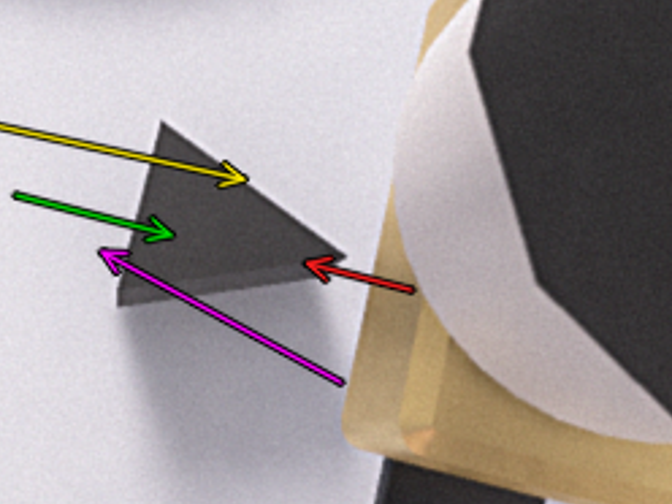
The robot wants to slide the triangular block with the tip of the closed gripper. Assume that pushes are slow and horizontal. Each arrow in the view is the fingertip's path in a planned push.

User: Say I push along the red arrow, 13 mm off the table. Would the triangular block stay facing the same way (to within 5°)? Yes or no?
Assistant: Yes
